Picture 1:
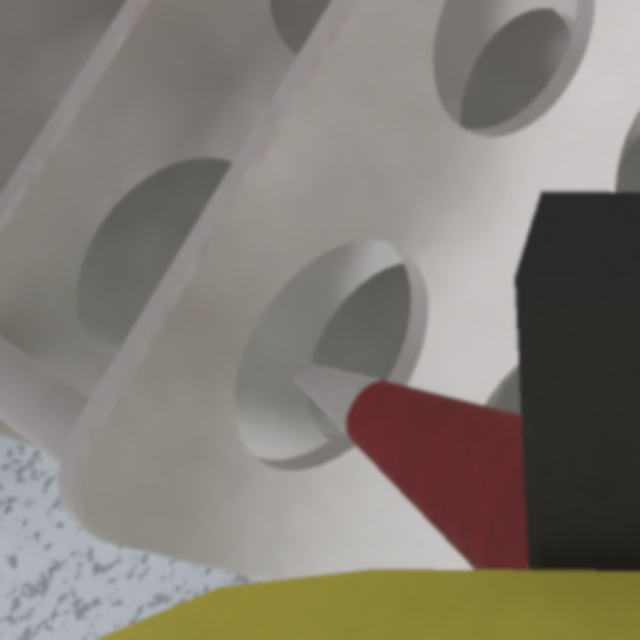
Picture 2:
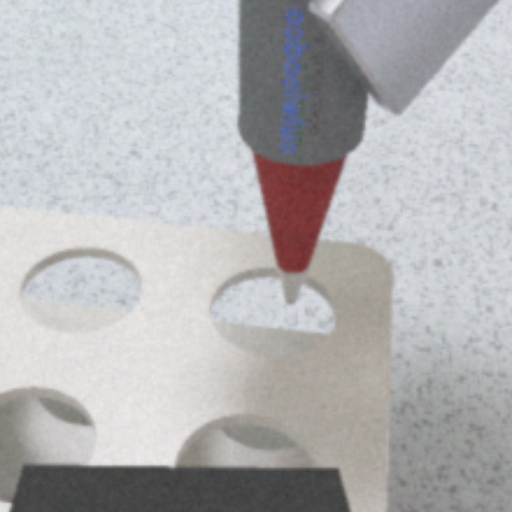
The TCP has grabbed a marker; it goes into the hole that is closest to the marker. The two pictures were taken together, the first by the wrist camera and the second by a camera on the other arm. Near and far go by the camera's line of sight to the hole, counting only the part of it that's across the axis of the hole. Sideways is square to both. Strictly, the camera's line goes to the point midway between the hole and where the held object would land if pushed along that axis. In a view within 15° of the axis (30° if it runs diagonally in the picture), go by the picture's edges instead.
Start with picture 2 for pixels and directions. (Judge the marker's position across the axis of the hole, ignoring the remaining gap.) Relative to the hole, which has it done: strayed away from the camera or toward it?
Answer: away
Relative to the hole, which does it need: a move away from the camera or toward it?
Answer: toward
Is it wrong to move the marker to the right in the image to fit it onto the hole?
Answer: Yes
